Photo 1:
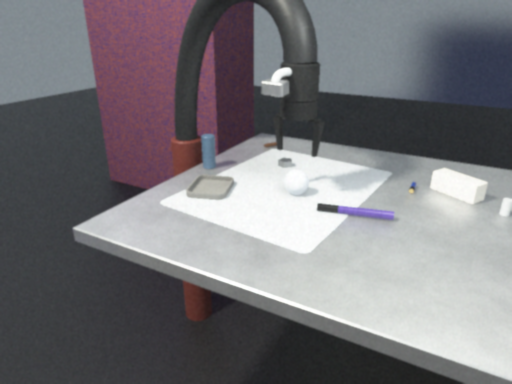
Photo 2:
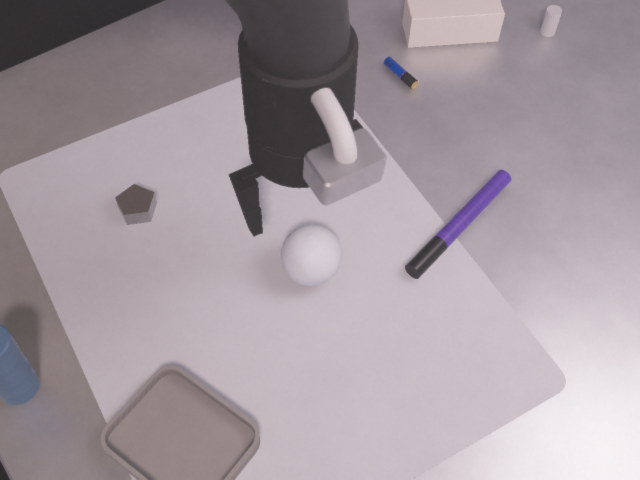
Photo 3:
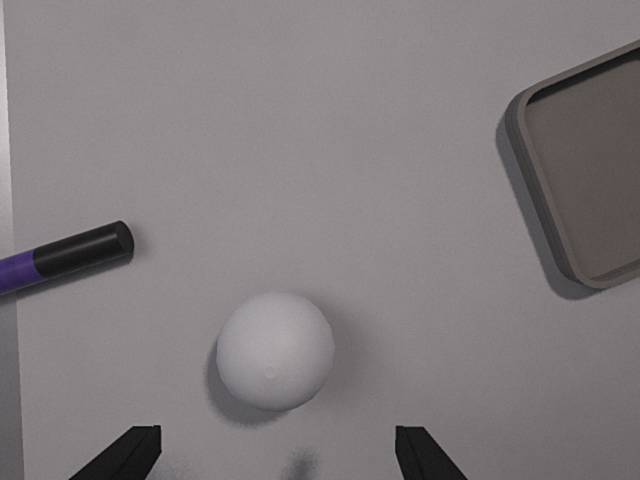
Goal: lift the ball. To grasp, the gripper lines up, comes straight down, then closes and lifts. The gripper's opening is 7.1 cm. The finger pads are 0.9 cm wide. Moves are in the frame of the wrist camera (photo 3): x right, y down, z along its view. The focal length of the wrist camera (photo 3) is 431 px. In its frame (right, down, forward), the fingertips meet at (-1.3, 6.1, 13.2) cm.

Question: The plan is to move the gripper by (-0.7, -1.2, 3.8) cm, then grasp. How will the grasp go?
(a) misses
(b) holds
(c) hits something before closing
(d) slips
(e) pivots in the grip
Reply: d

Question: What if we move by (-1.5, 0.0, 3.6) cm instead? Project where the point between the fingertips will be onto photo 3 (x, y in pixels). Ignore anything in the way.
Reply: (249, 395)

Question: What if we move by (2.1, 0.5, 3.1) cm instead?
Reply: (341, 414)
